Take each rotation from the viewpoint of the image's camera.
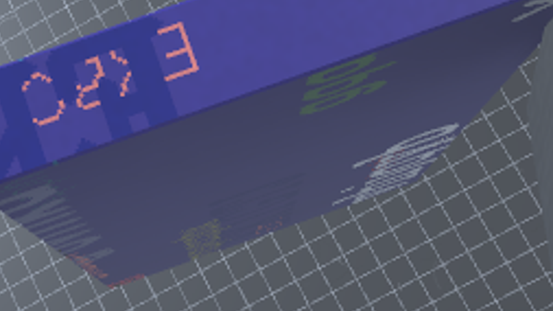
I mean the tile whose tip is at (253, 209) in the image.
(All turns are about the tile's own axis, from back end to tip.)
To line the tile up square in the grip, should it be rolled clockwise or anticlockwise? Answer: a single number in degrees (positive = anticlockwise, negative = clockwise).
-21.5
